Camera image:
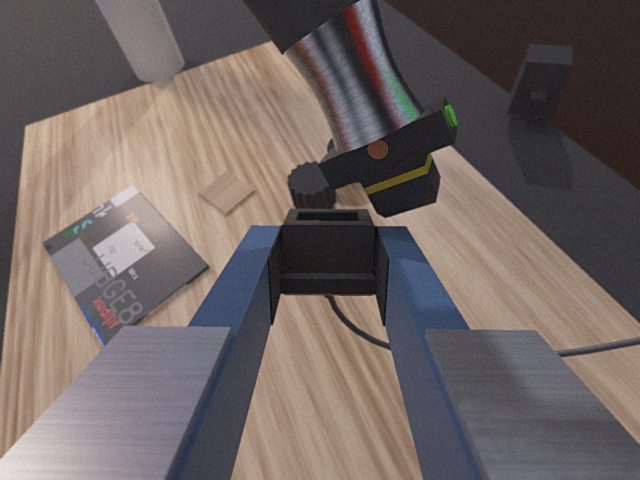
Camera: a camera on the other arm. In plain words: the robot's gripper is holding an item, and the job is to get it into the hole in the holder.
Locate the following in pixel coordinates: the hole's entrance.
[328, 215]

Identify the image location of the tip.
[412, 202]

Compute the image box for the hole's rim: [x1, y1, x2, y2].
[296, 211, 360, 220]

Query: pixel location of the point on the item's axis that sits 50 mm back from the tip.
[345, 64]

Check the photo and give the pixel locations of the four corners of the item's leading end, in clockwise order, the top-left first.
[391, 203], [439, 187], [436, 202], [385, 218]

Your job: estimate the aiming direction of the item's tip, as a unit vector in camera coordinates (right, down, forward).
[0.49, 0.79, 0.36]

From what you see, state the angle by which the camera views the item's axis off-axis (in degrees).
67 deg

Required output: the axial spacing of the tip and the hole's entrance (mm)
5.5 mm

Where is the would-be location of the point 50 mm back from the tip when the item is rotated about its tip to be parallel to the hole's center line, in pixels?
[424, 43]

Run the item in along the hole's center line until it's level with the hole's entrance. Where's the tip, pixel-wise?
[411, 218]

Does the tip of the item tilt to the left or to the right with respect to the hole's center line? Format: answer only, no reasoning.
right

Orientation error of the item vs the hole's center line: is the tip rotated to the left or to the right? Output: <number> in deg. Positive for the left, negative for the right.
-28

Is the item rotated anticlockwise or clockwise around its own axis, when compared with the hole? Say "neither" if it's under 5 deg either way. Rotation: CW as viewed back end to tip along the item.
clockwise

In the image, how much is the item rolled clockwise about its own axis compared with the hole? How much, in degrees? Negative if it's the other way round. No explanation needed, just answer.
23

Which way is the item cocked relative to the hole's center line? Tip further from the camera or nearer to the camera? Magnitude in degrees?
further, 11 deg

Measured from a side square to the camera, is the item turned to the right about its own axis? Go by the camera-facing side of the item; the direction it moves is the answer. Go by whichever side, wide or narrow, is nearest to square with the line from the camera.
no
